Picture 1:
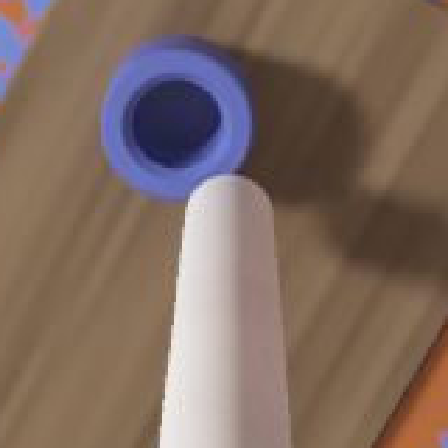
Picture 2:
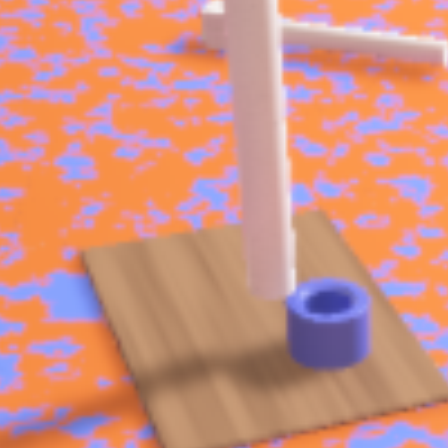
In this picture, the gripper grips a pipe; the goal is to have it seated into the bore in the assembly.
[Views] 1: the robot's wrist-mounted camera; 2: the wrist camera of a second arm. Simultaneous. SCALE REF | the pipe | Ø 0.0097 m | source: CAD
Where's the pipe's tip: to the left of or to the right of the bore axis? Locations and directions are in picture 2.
left
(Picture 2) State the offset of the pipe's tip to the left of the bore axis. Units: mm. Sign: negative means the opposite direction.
11.1
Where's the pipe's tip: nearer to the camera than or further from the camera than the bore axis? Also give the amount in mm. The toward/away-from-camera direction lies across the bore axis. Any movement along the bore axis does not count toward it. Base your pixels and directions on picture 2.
further, 3.1 mm
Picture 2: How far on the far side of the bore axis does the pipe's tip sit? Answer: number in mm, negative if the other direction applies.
3.1
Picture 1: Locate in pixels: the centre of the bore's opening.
(177, 126)
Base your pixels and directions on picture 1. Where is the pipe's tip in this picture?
(229, 217)
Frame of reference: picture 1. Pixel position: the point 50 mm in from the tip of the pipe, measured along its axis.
(227, 365)
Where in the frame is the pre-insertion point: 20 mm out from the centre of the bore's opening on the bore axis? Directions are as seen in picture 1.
(170, 166)
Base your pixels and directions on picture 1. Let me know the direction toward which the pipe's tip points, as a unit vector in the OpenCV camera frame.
[0.01, -0.20, 0.98]
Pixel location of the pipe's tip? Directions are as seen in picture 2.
(271, 287)
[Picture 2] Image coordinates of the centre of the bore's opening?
(327, 299)
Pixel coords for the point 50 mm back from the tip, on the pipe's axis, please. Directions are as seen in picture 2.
(253, 41)
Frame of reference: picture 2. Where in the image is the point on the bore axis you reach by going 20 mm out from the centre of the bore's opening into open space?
(323, 208)
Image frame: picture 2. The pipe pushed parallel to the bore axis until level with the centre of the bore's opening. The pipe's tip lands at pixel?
(272, 293)
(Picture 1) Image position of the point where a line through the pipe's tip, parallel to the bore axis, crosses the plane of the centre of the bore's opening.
(229, 214)
